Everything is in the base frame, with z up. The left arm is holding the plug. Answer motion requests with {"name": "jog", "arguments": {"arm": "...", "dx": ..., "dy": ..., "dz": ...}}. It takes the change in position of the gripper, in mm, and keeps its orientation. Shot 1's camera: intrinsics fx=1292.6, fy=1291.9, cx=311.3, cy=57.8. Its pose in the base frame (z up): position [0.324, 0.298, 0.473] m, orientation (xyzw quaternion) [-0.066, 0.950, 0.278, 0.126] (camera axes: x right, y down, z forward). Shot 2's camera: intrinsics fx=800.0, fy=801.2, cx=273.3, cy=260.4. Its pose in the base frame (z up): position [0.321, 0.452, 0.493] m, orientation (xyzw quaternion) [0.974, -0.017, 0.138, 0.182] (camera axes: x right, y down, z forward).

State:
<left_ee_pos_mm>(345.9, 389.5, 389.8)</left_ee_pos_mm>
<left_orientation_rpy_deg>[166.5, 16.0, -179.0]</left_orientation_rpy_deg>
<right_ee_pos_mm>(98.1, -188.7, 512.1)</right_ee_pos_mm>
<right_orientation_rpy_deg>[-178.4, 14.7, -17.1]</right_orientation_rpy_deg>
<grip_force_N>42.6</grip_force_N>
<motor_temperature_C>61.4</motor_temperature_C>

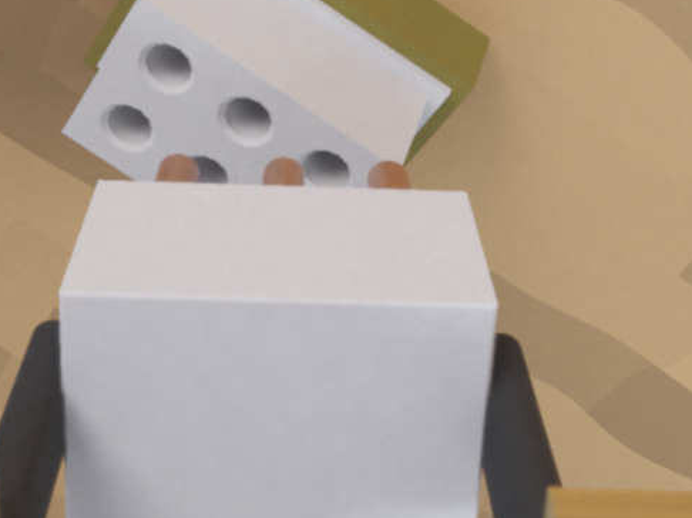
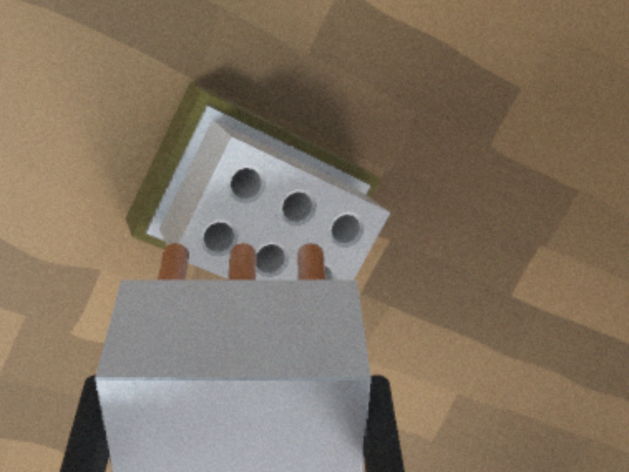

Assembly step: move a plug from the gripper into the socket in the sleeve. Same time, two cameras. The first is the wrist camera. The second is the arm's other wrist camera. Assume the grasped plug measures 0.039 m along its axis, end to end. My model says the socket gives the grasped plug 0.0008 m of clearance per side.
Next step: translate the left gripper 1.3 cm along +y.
{"name": "jog", "arguments": {"arm": "left", "dx": 0.0, "dy": 13.0, "dz": 0.0}}
